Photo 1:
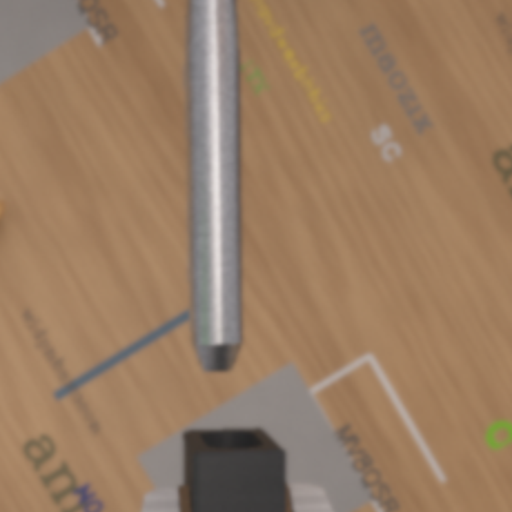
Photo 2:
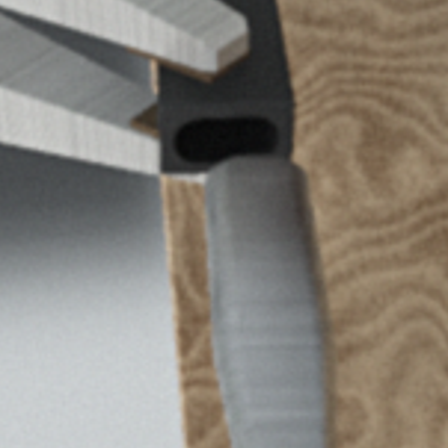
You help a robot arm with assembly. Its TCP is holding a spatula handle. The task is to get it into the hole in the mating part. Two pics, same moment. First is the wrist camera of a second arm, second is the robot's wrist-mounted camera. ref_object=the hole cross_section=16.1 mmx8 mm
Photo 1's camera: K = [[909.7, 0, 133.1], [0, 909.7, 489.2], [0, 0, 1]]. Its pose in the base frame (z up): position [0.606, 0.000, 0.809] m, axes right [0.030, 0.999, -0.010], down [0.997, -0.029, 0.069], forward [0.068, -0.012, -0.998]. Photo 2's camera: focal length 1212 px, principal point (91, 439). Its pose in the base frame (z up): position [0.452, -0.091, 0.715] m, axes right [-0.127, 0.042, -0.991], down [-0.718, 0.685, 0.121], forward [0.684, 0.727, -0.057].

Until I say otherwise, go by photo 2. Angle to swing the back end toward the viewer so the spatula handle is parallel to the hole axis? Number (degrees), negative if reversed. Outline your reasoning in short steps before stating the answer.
If it were straight, the spatula handle would be seen about 34° from end-on
It's seen about 34° from end-on
Its back end leans 34 - 34 = 0°
Answer: 0

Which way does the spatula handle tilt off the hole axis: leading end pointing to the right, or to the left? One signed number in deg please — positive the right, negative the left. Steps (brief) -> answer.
Leading end at (254, 167)
50 mm back along its center line: (280, 410)
If it were straight, that would be at (285, 412)
The difference has a component of 4.8 px to the left
At about 8.71 px/mm, that's 4.8 / 8.71 = 0.6 mm
Its back end leans asin(0.6 / 50) = 1° that way, so its leading end points to the right
Answer: +1

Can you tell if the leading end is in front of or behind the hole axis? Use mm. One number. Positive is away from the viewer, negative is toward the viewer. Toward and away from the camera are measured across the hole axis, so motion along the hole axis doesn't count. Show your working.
Photo 2: leading end at (254, 167), hole at (226, 140)
Photo 1: leading end at (216, 368), hole at (230, 439)
Let g be the gap along the axis, d the offset away from photo 2's camera, and s the offset to the right in photo 2
s ≈ 3.7 mm
In photo 2 it looks 4.3 mm out along the axis: 0.55 g + 0.84 d - 0.01 s = 4.3
In photo 1 it looks 10.2 mm out along the axis: 0.99 g + 0.04 d + 0.16 s = 10.2
Solving: g = 9.8 mm, d = -1.2 mm
Answer: -1.2
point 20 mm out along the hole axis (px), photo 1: (229, 295)
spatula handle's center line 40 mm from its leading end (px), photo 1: (211, 69)
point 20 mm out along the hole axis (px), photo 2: (234, 219)
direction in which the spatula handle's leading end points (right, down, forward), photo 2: [0.03, -0.72, 0.69]
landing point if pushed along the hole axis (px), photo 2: (250, 130)
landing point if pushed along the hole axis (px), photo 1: (217, 435)
